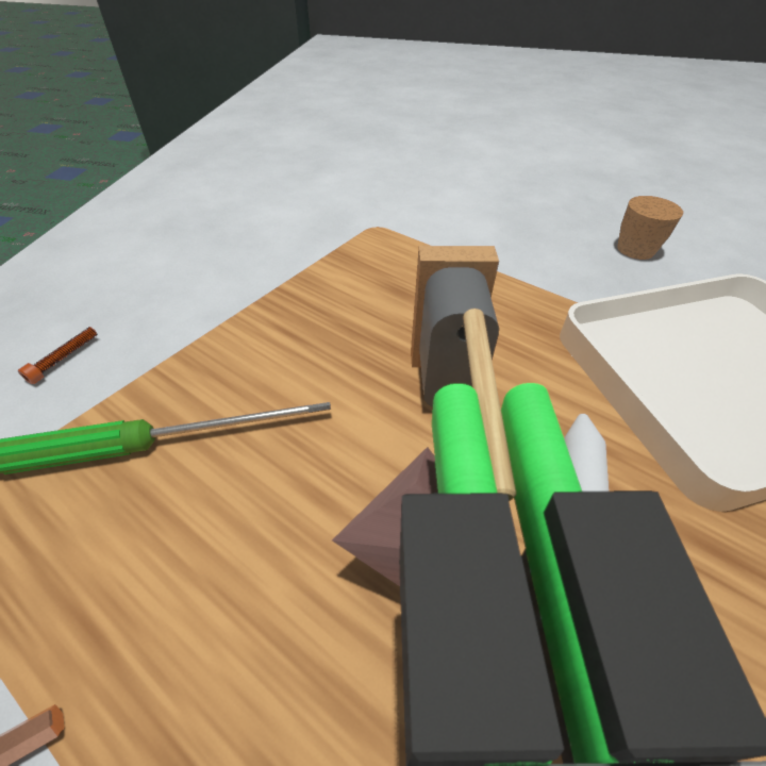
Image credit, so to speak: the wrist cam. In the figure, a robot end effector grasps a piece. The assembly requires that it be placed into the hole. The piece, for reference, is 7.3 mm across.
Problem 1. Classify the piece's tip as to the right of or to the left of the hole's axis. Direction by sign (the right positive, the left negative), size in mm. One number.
3.4
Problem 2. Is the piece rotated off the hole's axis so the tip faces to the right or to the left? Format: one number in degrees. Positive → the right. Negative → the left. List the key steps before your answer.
Tip at (473, 315)
50 mm back along its center line: (490, 426)
If it were straight, that would be at (497, 424)
The difference has a component of 7.2 px to the left
At about 3.49 px/mm, that's 7.2 / 3.49 = 2.1 mm
Its back end leans asin(2.1 / 50) = 2° that way, so its tip points to the right
Answer: 2
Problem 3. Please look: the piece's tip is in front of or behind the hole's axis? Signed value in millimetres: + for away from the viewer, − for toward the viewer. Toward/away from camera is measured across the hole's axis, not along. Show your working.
Tip at (473, 315), hole at (467, 333)
Gap along the axis ≈ 1.2 mm
Pushed straight in, it lands at (472, 312)
Its miss has a component of 18.6 px toward the viewer
Scale that way ≈ 2.0 px/mm
Offset = 18.6 / 2.0 = 9.3 mm
Answer: -9.3
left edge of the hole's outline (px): (457, 335)
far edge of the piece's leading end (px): (474, 320)
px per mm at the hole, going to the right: 2.7
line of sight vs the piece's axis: 41 degrees
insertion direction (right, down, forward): [-0.01, -0.74, 0.68]
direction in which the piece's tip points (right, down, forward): [0.02, -0.75, 0.66]
